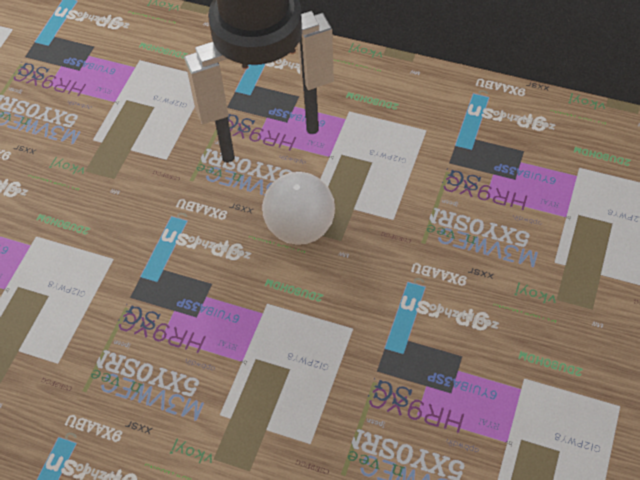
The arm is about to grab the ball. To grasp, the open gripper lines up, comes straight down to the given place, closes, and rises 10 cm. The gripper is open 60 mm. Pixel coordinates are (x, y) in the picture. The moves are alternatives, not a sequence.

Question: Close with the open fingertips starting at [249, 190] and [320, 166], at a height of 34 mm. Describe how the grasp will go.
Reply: It slips out as the fingers close.

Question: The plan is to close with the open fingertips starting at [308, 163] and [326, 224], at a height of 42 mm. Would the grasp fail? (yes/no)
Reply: yes

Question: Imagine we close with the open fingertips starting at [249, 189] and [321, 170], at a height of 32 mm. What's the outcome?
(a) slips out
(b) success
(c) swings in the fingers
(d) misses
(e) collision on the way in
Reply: a

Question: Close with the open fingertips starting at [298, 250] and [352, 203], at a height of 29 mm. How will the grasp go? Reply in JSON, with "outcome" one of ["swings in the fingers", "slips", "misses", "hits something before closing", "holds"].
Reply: {"outcome": "slips"}

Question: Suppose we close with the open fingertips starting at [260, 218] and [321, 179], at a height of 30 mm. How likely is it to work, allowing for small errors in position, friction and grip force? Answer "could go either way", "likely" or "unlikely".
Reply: likely
